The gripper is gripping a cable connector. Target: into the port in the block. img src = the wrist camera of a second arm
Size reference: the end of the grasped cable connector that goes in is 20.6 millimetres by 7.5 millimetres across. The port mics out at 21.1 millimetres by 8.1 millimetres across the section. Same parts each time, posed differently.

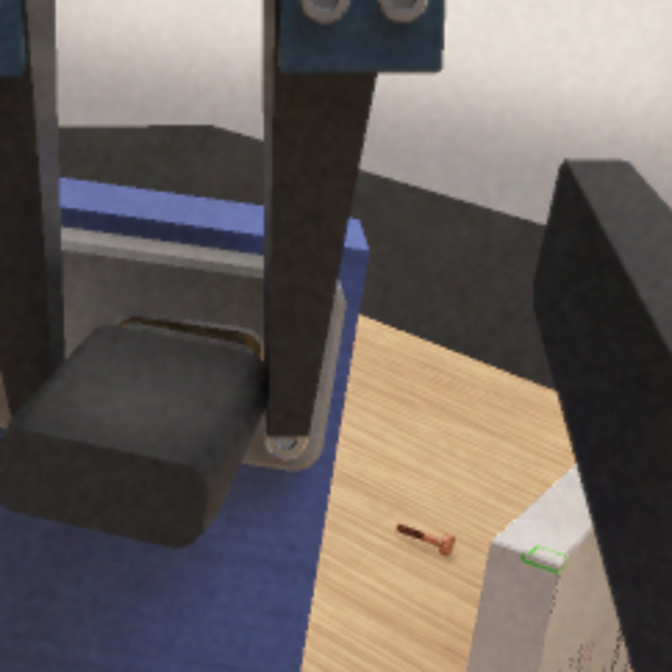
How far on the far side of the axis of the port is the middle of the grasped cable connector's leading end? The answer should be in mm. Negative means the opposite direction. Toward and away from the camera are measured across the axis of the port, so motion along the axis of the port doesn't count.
0
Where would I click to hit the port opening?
x=186, y=351
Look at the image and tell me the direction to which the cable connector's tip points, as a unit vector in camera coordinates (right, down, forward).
[0.21, -0.16, 0.96]

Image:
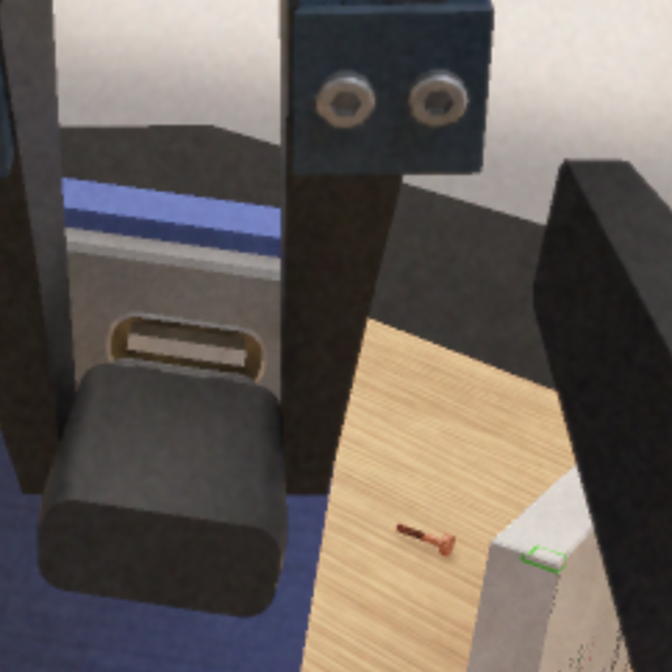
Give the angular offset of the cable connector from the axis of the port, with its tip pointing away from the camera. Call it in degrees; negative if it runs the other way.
0
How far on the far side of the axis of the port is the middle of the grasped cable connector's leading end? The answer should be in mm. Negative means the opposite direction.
0
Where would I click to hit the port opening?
x=186, y=351
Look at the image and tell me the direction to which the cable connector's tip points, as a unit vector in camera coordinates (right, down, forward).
[0.06, -0.18, 0.98]

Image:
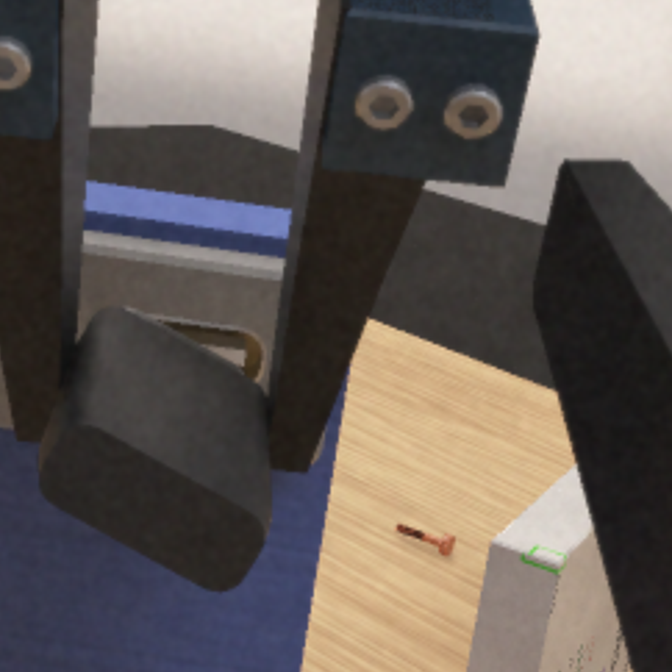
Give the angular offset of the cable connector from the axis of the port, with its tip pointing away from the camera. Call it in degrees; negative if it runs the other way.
0
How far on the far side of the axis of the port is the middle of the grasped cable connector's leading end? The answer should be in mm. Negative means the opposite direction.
-3
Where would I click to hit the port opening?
x=186, y=351
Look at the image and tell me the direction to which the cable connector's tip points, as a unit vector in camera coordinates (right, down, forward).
[0.06, -0.18, 0.98]

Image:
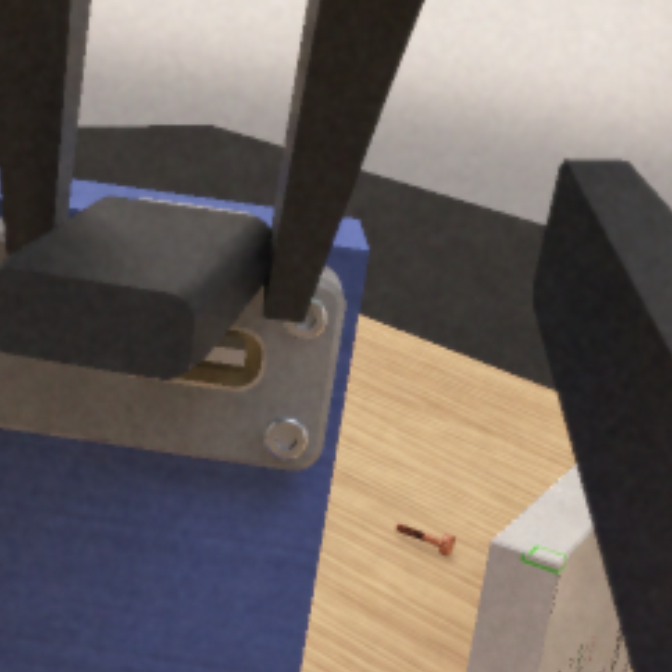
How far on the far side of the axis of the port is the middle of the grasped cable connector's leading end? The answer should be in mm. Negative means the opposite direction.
-18
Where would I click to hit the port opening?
x=186, y=351
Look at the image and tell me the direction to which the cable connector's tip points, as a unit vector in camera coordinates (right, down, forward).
[0.25, -0.16, 0.95]

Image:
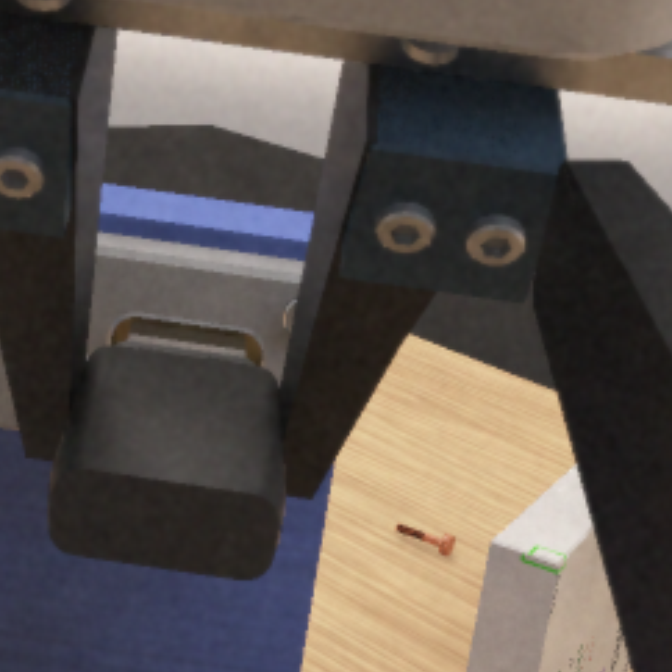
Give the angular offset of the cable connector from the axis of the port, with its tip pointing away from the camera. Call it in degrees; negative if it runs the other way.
0
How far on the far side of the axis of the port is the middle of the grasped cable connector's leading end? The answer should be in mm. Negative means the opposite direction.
0
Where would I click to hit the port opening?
x=186, y=351
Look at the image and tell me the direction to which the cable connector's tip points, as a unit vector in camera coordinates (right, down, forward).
[0.06, -0.18, 0.98]

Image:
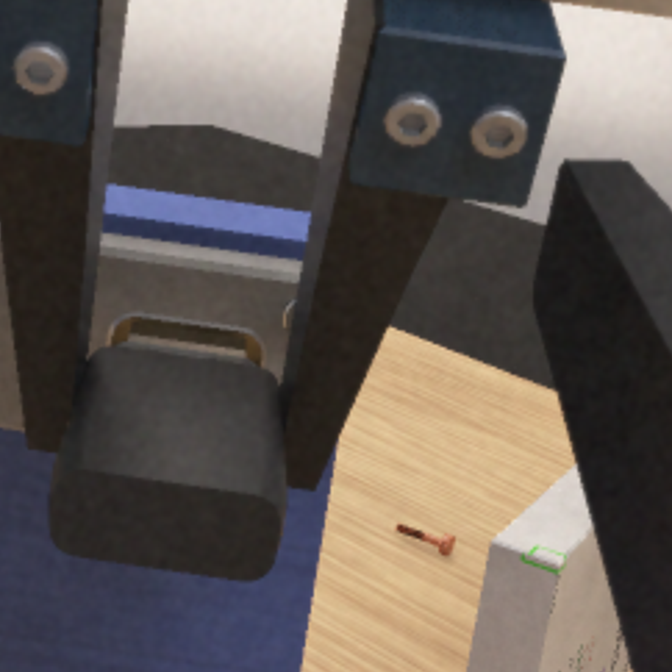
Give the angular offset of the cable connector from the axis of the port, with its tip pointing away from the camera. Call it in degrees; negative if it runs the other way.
0
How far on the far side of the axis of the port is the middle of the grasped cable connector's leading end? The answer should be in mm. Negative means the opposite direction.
0
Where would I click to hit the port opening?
x=186, y=351
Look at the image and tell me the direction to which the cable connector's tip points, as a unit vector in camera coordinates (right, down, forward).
[0.06, -0.18, 0.98]

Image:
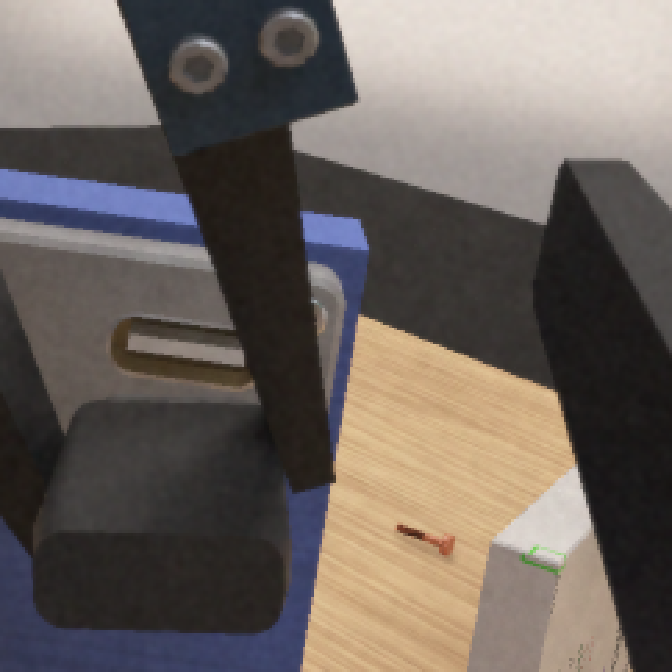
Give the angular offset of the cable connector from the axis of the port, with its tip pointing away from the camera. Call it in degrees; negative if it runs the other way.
+3
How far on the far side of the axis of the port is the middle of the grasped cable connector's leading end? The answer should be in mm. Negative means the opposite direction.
+2
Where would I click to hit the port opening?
x=186, y=351
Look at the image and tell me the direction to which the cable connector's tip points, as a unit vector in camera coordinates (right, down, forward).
[0.05, -0.13, 0.99]

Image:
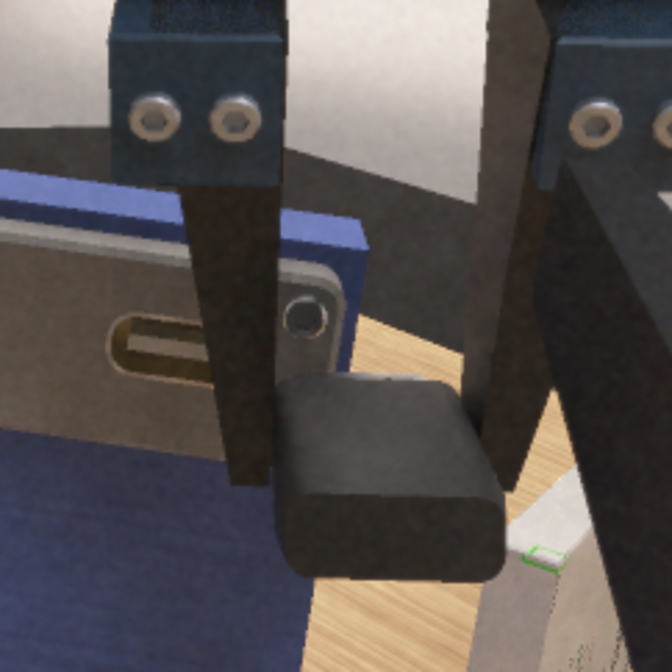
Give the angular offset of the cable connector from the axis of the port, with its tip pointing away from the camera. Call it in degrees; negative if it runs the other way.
+2
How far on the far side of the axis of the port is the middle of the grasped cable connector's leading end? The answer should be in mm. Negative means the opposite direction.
+7
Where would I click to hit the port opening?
x=186, y=351
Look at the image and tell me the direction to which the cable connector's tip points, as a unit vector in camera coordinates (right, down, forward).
[0.06, -0.15, 0.99]
